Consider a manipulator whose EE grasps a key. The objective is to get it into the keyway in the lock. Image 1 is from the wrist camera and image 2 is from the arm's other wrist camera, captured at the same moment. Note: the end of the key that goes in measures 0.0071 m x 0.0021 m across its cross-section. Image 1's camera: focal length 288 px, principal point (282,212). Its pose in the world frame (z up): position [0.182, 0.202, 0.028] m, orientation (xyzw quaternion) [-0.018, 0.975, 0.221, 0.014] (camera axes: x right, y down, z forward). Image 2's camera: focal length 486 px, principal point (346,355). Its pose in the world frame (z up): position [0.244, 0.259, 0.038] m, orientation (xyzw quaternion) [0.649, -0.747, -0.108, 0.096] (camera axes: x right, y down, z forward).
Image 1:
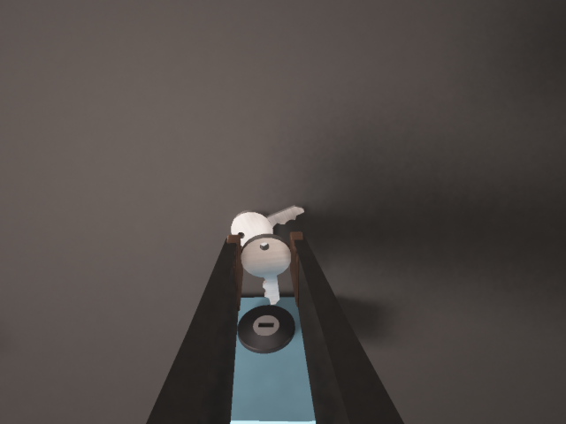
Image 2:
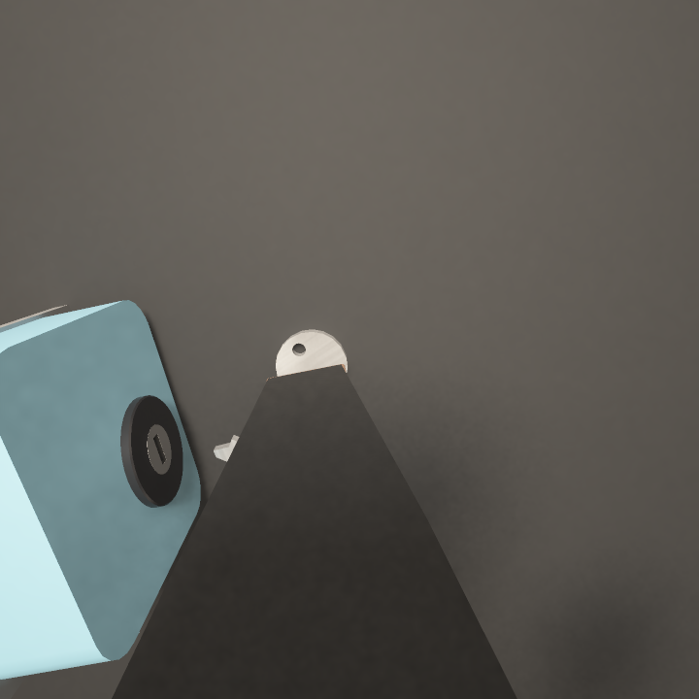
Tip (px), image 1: (272,302)
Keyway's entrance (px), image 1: (266,325)
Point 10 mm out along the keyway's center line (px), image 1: (264,310)
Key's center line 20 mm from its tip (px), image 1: (268,271)
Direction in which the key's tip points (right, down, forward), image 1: [0.08, 0.86, 0.51]
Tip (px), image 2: (216,451)
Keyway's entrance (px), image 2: (159,449)
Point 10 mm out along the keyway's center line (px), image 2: (196,441)
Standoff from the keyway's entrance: 14.0 mm
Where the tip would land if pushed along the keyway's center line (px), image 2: (165,461)
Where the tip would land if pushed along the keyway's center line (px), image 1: (274,324)
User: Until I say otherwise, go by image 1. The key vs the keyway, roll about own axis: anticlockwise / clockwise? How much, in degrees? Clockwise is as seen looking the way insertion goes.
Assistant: Anticlockwise, 6°
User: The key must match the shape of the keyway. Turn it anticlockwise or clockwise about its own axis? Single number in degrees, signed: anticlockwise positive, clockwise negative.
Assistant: -6
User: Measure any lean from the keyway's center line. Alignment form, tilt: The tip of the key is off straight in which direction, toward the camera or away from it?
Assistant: The tip is off straight by 5° away from the camera.
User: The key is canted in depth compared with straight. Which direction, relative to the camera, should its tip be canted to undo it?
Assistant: Toward the camera
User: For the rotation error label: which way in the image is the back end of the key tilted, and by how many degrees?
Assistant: Left, 3°
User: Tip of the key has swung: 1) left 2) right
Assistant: 2
